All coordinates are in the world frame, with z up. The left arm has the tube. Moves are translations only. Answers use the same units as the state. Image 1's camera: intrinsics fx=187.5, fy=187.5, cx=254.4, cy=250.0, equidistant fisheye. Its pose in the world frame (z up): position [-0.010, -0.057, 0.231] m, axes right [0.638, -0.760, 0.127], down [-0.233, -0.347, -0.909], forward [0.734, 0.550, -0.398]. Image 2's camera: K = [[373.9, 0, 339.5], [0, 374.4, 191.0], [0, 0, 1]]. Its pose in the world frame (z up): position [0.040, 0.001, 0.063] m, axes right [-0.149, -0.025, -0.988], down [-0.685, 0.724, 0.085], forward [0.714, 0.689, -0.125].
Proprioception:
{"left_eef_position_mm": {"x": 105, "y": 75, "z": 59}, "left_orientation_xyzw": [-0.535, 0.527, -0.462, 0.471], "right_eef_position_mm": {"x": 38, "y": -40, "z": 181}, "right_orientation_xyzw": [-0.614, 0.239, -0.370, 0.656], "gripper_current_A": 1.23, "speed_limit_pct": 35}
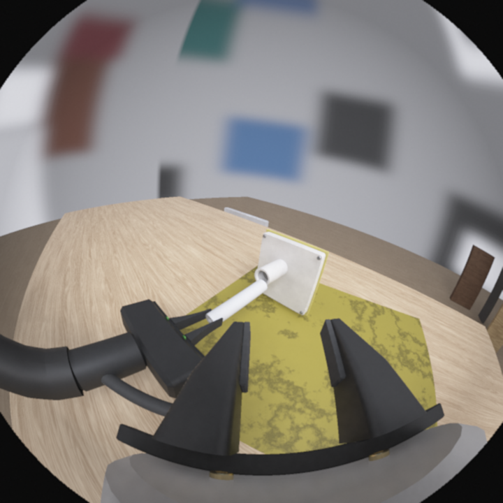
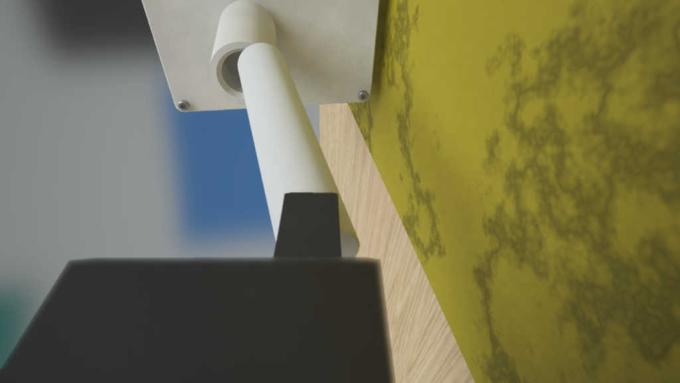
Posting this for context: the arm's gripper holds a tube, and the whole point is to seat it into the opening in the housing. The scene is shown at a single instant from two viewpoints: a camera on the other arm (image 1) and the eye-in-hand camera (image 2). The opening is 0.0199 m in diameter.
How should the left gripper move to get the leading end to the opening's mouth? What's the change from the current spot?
{"x": 6, "y": 7, "z": 8}
